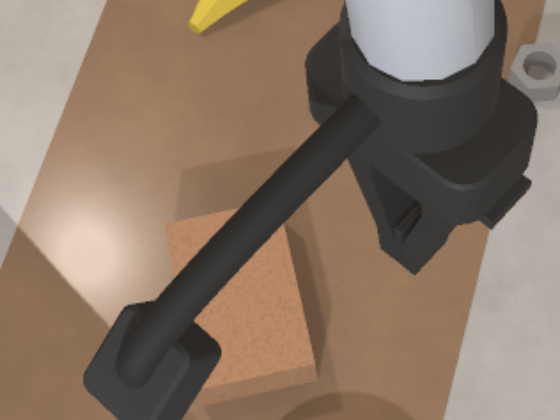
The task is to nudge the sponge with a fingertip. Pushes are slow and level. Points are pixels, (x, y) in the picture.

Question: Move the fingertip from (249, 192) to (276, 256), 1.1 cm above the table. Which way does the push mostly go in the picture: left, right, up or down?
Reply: down

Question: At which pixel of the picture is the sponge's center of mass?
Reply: (240, 301)

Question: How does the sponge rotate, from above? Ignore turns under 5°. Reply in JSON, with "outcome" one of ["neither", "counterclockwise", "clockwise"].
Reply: {"outcome": "clockwise"}
